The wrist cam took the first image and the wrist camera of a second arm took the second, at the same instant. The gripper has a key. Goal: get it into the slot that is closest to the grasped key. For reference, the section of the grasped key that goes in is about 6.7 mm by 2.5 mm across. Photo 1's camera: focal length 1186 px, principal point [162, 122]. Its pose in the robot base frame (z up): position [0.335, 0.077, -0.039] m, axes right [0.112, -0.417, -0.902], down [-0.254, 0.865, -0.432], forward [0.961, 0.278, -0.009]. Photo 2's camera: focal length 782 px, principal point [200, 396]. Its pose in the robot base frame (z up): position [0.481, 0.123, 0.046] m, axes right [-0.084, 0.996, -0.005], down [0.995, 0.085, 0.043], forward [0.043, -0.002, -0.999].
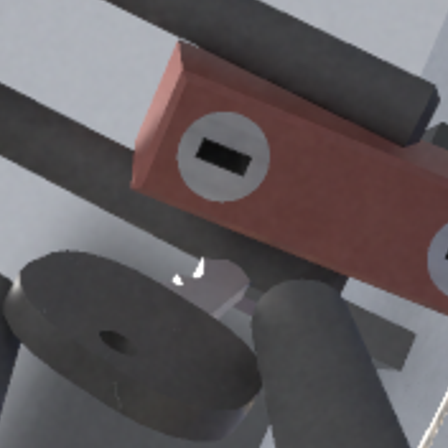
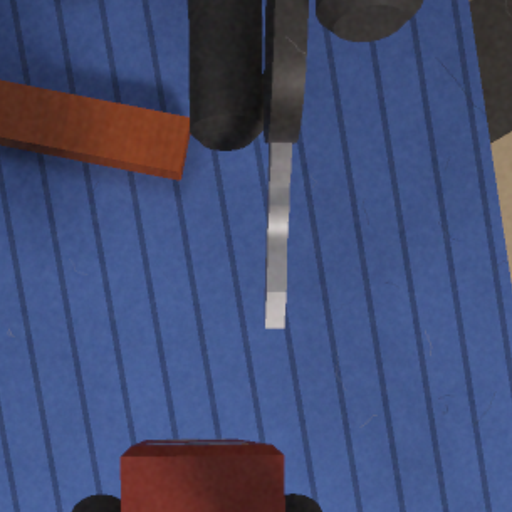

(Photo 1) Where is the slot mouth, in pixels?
[223, 157]

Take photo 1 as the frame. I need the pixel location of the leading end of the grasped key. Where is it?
[229, 271]

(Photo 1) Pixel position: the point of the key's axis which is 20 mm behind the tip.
[183, 305]

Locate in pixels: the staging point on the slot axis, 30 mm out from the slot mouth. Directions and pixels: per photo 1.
[238, 219]

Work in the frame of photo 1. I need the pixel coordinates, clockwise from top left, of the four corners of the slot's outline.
[203, 136], [252, 157], [243, 177], [194, 157]

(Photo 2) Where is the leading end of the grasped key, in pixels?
[274, 326]

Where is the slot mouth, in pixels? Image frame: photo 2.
[197, 443]

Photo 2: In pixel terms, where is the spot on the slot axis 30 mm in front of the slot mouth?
[194, 205]

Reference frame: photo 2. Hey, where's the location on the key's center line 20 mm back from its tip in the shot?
[279, 167]

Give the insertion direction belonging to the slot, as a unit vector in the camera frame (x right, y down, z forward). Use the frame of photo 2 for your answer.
[0.01, 1.00, -0.04]

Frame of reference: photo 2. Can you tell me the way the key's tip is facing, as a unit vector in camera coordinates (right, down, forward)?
[0.00, 0.95, 0.30]

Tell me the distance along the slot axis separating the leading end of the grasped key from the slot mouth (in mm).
15.2

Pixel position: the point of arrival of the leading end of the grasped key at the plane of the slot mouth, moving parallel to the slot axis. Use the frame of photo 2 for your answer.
[276, 442]

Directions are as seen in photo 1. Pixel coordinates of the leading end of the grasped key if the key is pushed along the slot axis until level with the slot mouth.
[222, 235]

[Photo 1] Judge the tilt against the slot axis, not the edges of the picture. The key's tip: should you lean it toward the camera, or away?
toward

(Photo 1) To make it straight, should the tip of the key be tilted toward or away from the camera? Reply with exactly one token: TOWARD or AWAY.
TOWARD

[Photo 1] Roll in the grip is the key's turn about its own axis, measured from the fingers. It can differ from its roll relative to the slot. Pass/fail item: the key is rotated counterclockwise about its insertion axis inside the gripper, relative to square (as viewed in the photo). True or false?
False

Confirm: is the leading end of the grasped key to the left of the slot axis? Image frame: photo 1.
yes

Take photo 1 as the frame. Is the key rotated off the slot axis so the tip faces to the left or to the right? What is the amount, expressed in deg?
16.2 degrees right

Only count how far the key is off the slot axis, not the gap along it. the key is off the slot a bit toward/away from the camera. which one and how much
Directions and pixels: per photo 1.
away, 11.0 mm

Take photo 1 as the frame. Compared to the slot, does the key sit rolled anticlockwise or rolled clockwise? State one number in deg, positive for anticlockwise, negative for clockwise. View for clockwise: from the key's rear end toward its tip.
-4.4

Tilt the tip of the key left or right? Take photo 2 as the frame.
Right

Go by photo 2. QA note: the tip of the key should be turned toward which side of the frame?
Right
